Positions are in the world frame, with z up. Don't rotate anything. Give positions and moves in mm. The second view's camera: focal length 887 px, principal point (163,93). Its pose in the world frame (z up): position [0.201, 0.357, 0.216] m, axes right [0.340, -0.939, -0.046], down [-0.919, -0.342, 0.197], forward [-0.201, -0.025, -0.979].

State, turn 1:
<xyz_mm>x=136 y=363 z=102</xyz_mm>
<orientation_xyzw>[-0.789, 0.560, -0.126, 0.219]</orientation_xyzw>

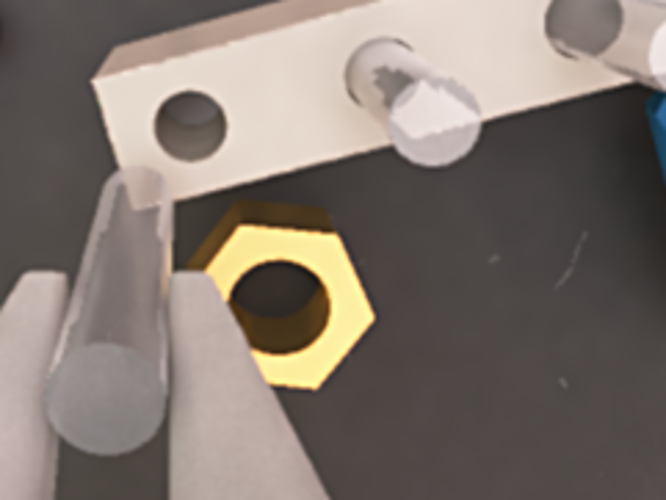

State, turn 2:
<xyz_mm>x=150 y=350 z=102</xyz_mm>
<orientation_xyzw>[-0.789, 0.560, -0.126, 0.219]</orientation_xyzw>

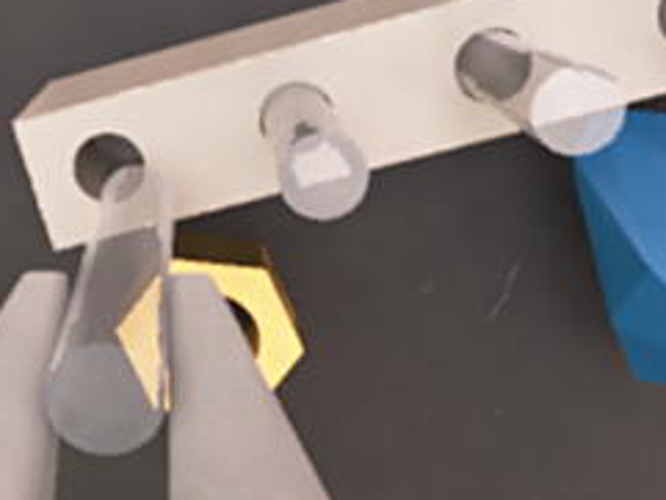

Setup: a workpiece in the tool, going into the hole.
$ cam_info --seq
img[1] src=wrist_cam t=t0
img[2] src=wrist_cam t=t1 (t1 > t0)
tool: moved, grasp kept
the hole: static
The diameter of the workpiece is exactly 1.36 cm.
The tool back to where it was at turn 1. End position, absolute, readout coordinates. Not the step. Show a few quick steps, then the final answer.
Now at x=150 y=350 z=102
Move by x=-14 y=13 z=0
x: 150 - 14 = 136
y: 350 + 13 = 363
z: 102 + 0 = 102
So: x=136 y=363 z=102

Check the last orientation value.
[-0.789, 0.560, -0.126, 0.219]
